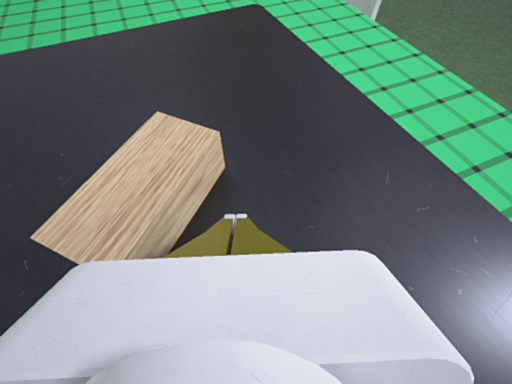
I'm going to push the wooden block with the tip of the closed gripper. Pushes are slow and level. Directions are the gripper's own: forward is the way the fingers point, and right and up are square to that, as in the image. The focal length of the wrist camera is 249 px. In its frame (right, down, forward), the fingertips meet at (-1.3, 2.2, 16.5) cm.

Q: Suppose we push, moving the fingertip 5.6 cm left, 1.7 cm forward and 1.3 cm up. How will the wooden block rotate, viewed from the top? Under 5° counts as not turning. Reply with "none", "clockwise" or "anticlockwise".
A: none

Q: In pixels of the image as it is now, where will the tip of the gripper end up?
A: (156, 201)
